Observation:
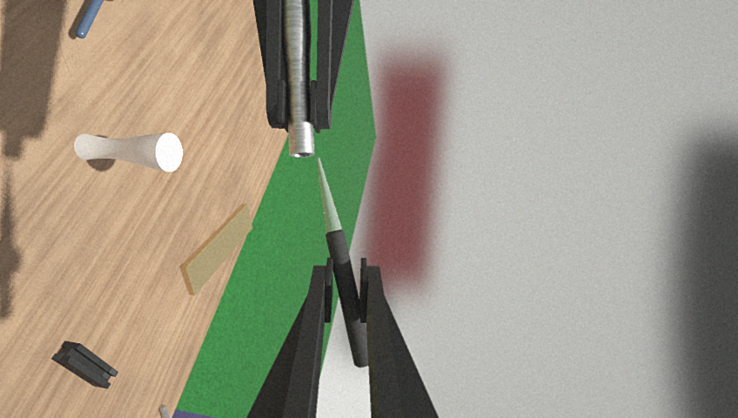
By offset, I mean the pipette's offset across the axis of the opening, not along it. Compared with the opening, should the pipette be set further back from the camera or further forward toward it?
Further back
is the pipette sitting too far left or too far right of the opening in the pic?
too far right
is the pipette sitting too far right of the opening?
yes
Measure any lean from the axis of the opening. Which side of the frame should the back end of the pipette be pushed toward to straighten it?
Left
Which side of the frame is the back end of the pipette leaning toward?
Right
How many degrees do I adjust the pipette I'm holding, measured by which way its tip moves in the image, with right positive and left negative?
9.3°
